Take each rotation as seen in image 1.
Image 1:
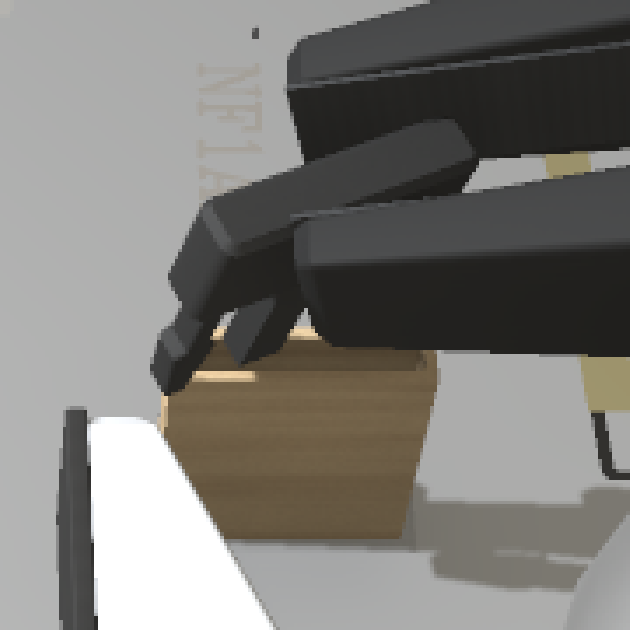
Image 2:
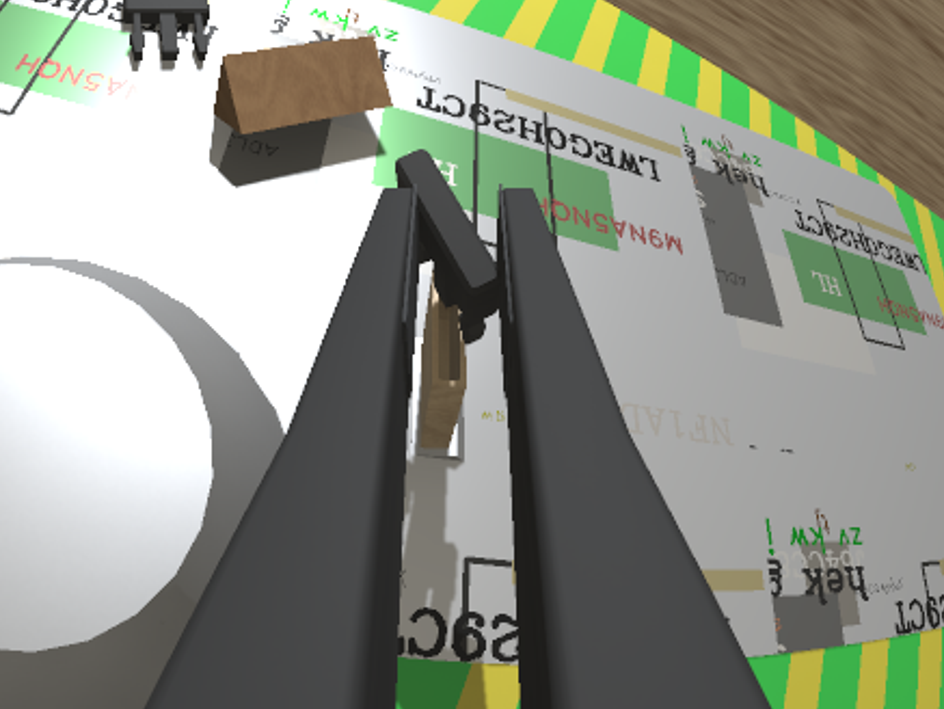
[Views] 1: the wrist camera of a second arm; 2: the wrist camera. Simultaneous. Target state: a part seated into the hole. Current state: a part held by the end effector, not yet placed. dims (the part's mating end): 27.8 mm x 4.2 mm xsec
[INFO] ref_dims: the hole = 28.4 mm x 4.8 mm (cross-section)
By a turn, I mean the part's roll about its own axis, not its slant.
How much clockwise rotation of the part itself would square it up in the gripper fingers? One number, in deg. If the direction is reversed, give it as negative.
28
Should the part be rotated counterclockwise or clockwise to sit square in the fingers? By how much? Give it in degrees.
clockwise, 28°
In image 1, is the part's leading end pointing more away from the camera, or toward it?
away
